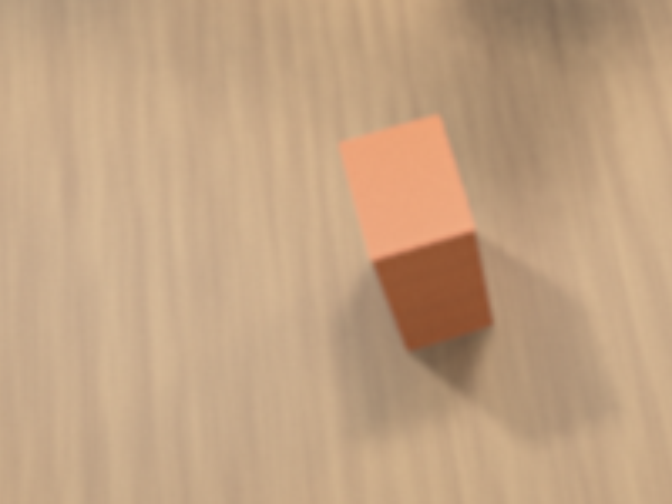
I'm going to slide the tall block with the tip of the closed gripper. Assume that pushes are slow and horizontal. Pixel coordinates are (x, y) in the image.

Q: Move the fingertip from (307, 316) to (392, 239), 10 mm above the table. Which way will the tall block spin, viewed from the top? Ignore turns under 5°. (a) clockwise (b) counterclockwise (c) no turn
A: a
